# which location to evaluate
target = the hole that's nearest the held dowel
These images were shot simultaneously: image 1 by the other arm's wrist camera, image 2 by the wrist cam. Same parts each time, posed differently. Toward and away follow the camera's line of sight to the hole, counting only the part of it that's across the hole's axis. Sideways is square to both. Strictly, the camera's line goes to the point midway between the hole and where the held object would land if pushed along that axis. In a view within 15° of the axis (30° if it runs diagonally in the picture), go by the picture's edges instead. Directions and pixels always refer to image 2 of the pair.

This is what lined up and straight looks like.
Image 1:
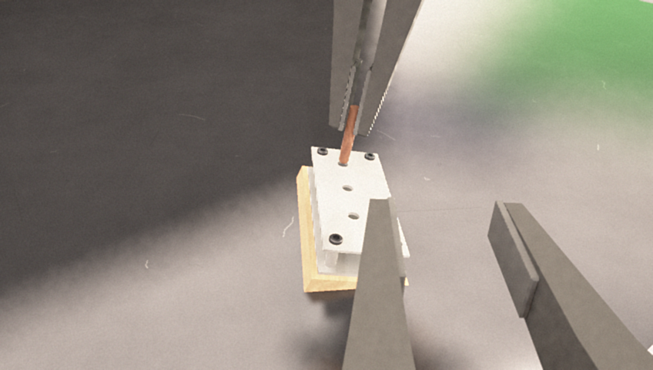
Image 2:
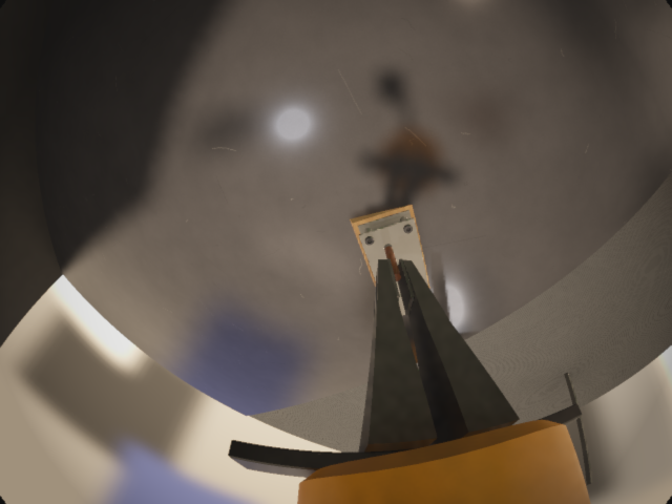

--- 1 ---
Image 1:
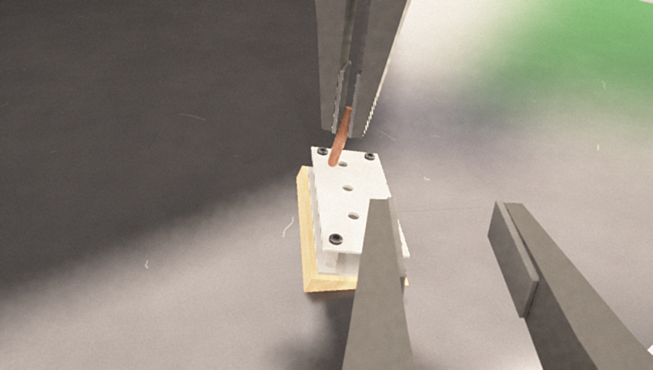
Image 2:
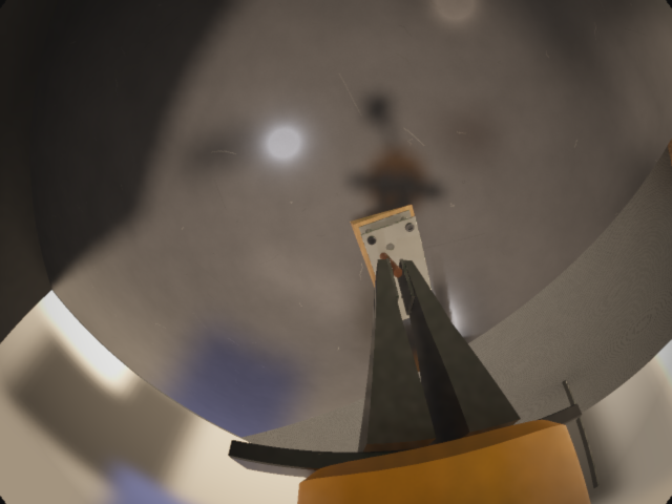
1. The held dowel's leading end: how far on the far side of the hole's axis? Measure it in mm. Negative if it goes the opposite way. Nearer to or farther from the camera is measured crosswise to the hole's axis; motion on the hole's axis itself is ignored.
3.2

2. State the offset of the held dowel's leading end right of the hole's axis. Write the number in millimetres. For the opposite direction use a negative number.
-6.8

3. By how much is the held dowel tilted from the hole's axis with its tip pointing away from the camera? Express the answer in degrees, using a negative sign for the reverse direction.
6
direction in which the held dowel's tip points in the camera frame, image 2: [-0.11, -0.30, 0.95]
